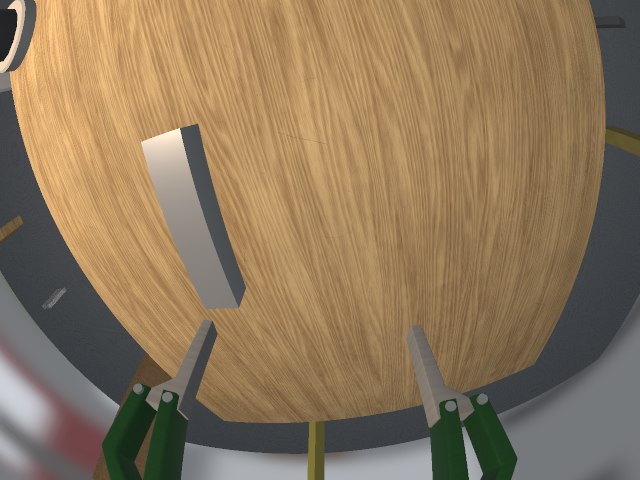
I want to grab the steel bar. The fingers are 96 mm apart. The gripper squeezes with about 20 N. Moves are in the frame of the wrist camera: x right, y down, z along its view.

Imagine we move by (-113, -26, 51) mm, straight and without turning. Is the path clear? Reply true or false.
true

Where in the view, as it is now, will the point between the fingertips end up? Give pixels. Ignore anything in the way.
(162, 265)
